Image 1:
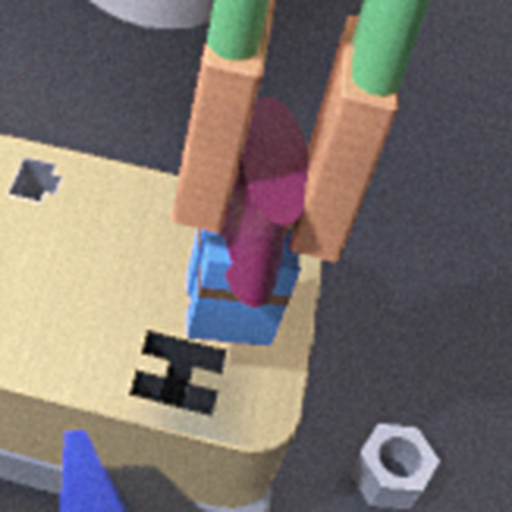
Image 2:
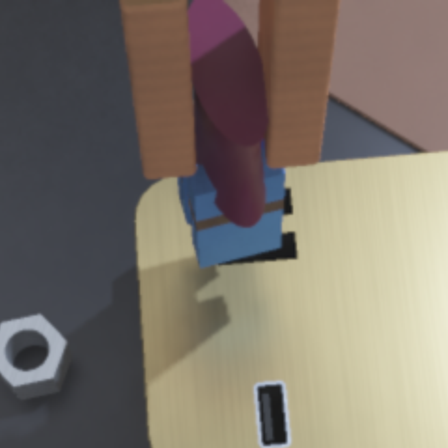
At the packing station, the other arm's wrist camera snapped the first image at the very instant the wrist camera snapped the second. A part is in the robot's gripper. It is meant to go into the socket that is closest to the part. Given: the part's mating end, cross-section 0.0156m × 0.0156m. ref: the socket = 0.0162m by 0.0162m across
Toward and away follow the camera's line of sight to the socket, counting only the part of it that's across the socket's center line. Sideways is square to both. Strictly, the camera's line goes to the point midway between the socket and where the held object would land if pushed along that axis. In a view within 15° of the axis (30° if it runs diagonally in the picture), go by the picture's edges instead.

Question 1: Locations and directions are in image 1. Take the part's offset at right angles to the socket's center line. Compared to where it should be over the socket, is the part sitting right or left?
right
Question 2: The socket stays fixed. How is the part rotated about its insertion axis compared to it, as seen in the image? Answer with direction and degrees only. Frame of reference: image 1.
counterclockwise 11 degrees
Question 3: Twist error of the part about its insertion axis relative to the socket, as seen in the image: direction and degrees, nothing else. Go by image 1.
counterclockwise 11°
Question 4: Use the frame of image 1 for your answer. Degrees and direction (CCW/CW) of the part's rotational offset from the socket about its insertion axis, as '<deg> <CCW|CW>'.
11 CCW
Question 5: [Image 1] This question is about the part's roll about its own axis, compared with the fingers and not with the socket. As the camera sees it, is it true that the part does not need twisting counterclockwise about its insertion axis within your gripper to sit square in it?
Yes
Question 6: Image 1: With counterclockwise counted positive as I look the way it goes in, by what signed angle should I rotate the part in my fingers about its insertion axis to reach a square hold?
-11°
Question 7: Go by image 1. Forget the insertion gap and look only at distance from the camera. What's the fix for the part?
Move it toward the camera.
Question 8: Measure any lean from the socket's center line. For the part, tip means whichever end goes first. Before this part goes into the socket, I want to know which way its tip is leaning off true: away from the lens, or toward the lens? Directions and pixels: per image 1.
Away from the lens
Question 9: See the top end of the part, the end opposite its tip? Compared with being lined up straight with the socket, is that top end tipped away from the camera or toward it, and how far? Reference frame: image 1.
Toward the camera, 2 degrees.
